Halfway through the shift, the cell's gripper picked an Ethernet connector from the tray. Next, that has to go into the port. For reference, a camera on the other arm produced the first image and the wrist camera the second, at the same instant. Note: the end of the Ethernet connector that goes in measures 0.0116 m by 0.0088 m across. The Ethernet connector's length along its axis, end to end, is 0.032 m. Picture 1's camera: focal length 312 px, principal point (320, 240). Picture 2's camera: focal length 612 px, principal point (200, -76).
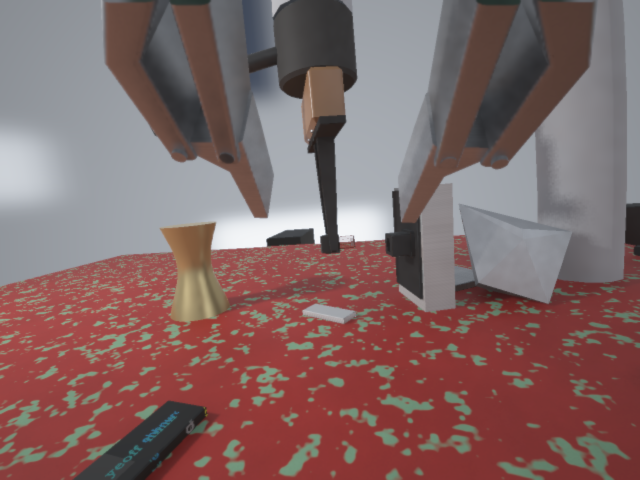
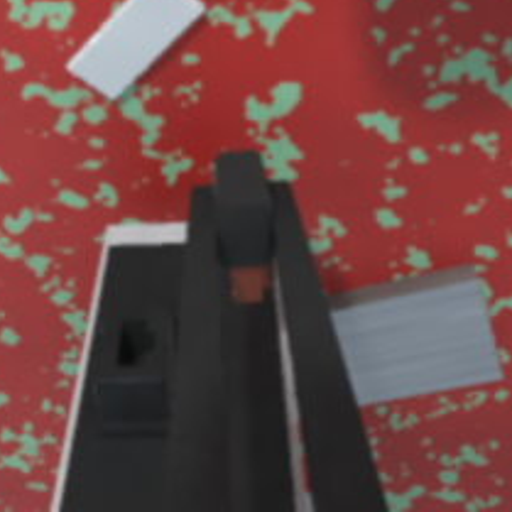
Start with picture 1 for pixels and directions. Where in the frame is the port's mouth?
(388, 244)
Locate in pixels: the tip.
(354, 241)
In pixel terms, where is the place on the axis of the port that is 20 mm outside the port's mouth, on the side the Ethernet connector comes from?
(366, 247)
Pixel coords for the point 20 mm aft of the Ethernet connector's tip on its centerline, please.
(333, 243)
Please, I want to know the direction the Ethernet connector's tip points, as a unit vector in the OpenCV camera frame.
[0.99, -0.10, 0.11]
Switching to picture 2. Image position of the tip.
(246, 279)
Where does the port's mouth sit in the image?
(132, 341)
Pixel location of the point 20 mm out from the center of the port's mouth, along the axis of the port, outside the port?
(123, 287)
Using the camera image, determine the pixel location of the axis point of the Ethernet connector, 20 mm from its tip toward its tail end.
(242, 217)
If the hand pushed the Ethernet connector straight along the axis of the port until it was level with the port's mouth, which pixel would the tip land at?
(249, 345)
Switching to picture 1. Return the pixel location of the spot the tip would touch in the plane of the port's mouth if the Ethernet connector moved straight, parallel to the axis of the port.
(377, 238)
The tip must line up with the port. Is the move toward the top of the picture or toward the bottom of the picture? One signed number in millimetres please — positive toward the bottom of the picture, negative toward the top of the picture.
+7
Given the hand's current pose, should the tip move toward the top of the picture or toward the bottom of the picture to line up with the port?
Down
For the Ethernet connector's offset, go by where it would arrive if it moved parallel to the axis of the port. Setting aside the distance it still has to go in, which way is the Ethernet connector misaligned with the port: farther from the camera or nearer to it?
Farther
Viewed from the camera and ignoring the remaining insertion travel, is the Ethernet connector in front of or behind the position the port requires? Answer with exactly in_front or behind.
behind
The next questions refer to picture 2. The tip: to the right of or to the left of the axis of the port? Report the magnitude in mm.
Right, 30 mm
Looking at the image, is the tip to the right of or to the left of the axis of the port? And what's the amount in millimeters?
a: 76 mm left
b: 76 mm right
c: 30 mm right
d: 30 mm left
c
